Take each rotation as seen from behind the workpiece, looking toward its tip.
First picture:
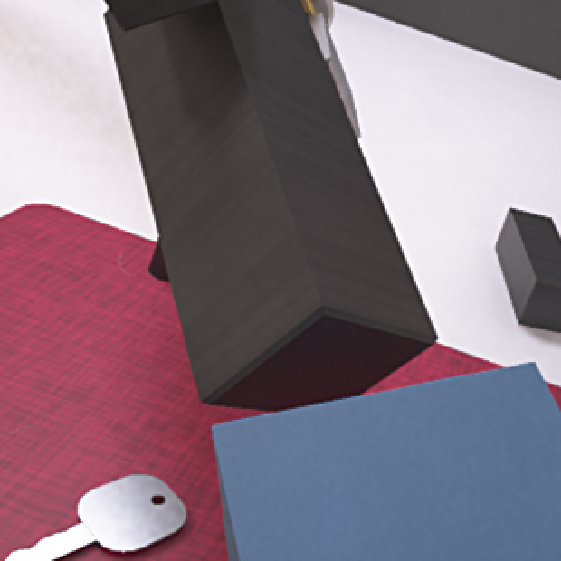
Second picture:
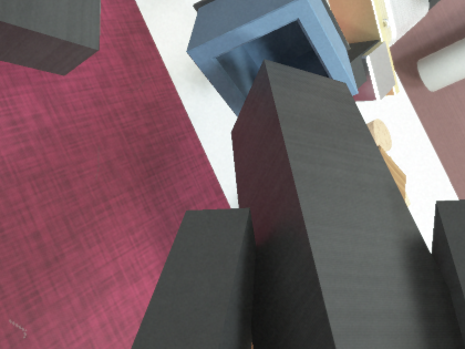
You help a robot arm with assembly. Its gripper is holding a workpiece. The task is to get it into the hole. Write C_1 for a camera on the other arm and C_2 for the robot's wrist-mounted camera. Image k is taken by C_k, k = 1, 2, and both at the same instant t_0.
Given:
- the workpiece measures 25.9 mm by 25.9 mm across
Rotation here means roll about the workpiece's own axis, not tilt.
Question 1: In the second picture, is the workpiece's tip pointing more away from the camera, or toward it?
Away
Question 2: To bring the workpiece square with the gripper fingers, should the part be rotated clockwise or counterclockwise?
Counterclockwise
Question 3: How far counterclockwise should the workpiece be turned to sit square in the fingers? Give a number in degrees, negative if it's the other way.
29
